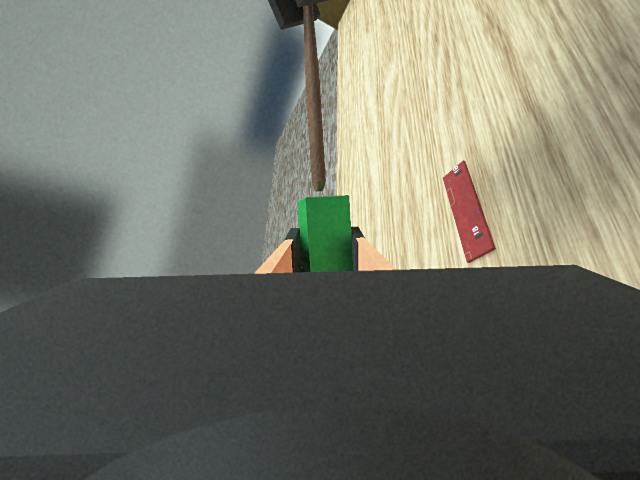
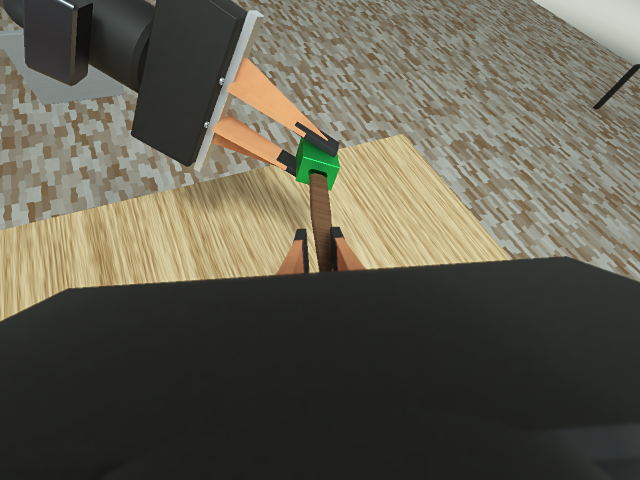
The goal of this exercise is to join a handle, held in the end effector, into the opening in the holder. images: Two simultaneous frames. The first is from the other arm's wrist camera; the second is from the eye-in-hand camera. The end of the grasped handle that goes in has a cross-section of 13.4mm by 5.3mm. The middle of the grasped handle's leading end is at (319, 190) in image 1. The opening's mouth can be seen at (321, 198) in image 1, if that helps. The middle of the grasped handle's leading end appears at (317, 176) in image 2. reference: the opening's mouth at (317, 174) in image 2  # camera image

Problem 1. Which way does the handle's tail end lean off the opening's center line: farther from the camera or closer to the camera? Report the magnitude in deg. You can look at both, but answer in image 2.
0°
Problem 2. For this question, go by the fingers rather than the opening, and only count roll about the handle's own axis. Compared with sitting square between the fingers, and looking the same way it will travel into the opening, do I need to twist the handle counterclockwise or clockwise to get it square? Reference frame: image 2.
counterclockwise
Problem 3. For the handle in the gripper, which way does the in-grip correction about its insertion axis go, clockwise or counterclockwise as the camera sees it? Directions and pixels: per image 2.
counterclockwise
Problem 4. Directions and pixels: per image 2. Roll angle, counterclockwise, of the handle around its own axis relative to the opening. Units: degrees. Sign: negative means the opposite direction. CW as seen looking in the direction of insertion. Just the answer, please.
0
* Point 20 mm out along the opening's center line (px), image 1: (318, 157)
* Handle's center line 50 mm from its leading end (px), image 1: (312, 85)
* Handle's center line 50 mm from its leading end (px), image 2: (321, 214)
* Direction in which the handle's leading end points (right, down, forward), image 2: [-0.06, -0.65, 0.76]
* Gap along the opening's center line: 4 mm
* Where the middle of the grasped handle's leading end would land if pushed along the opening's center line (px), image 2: (317, 173)
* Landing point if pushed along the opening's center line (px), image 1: (319, 198)
